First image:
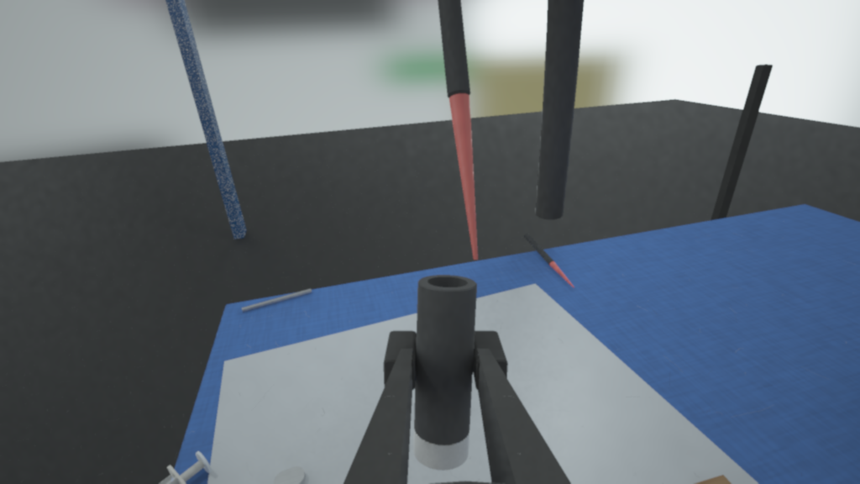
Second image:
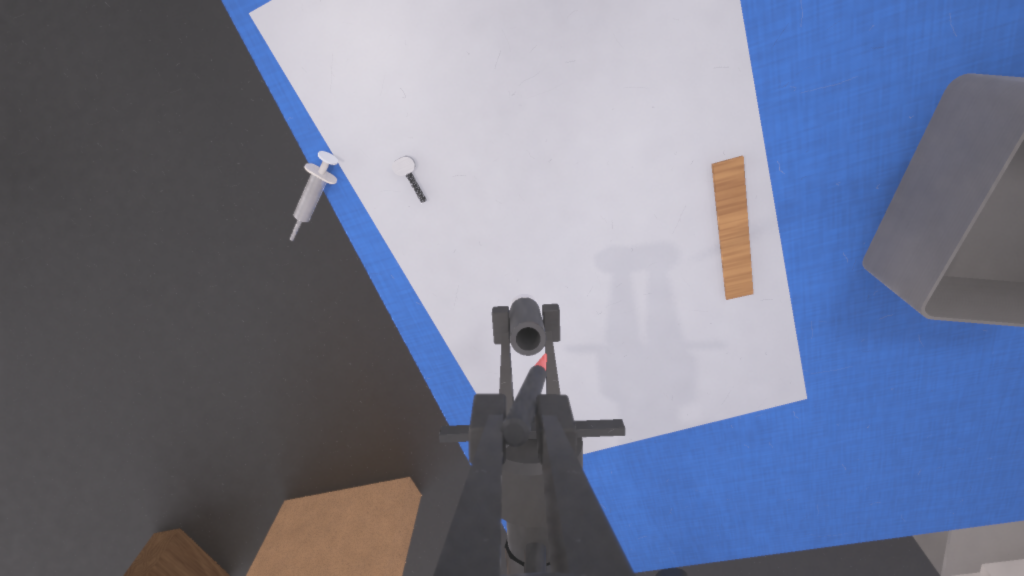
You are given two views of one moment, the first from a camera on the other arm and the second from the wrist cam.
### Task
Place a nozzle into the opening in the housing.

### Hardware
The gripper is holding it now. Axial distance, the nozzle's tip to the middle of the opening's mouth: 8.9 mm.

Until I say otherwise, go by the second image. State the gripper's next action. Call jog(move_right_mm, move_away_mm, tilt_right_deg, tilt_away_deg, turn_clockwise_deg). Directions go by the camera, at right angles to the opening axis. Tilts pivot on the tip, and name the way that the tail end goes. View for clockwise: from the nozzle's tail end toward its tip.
jog(-7.4, -6.7, 6, 13, 0)
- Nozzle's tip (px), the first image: [475, 259]
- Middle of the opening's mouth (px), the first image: [447, 281]
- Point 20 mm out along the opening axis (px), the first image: [449, 220]
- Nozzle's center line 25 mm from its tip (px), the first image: [467, 178]
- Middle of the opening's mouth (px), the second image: [528, 339]
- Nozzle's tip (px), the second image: [545, 354]
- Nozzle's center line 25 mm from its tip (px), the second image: [542, 362]
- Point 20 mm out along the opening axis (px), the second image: [529, 352]
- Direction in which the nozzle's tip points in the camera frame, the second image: [0.13, -0.02, 0.99]
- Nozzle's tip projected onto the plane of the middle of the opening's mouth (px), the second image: [544, 348]
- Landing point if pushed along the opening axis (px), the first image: [474, 287]
